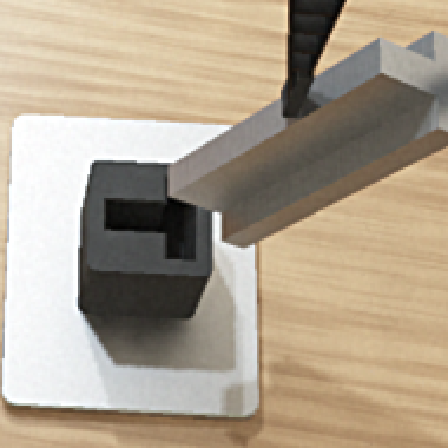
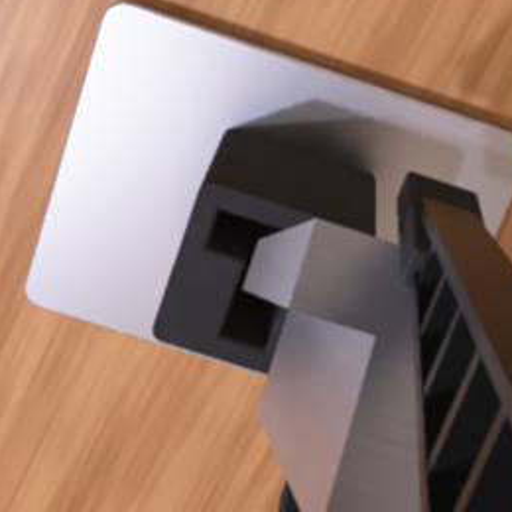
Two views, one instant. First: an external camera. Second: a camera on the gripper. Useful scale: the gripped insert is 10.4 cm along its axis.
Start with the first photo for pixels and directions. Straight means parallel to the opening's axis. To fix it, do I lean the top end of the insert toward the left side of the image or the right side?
Left side
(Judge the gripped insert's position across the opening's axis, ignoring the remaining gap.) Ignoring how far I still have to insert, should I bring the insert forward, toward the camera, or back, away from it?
I should bring it back.
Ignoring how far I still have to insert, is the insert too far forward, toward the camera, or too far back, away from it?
It's too far forward.
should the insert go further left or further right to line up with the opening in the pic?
further left
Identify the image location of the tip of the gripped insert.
[206, 193]
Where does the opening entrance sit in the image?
[150, 216]
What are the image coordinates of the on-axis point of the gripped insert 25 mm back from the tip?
[252, 168]
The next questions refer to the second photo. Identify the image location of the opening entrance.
[262, 288]
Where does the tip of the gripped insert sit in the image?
[308, 340]
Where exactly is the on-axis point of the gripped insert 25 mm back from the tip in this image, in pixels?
[323, 349]
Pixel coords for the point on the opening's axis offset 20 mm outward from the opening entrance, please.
[253, 329]
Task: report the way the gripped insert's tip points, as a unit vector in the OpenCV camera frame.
[-0.18, 0.23, 0.96]
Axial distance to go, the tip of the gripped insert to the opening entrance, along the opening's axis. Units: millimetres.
41.6 mm
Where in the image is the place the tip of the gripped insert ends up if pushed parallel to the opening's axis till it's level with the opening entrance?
[318, 253]
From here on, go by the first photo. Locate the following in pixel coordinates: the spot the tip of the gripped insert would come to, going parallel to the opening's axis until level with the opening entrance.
[188, 243]
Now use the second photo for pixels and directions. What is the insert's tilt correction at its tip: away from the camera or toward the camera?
The tip needs 29° toward the camera.
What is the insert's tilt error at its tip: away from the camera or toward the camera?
The tip is off by 29° away from the camera.
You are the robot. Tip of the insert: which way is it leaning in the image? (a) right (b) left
b
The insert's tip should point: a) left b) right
b
